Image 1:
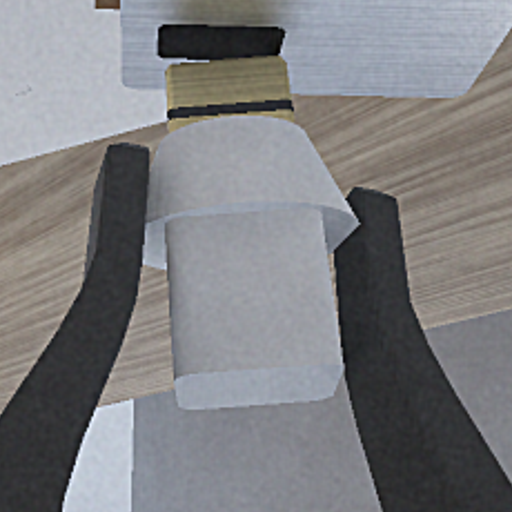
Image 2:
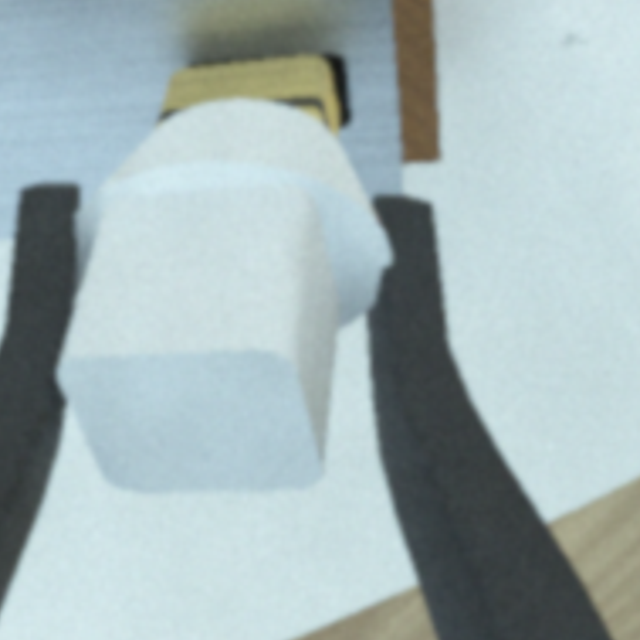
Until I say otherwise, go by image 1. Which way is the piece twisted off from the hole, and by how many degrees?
Counterclockwise, 5°
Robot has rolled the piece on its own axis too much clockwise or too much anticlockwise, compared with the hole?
anticlockwise
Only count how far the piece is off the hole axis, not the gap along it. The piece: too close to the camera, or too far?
Too far
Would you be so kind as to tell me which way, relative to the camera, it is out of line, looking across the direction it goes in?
Away from the camera
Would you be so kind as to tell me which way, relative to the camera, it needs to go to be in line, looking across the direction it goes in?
Toward the camera
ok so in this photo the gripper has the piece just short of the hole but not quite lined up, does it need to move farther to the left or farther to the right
farther to the left
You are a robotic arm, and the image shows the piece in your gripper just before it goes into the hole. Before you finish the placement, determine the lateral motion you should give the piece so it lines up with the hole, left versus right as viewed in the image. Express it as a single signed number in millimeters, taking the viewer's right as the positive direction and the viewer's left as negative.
-0.7 mm
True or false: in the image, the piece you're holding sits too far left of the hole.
False
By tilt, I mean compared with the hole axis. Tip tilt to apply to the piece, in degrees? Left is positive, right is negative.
-4°
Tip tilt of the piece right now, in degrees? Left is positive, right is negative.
+4°
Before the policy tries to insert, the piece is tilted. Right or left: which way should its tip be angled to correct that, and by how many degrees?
Right, 4 degrees
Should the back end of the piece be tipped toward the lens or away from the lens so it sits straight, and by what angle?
Away from the lens, 3°
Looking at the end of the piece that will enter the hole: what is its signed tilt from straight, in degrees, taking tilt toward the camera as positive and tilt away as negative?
-3°
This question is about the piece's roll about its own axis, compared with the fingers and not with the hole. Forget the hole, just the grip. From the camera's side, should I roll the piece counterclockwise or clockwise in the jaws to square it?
clockwise
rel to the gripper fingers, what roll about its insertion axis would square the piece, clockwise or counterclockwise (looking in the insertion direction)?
clockwise
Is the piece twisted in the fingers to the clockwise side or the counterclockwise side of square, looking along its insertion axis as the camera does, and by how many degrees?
the counterclockwise side, 16 degrees
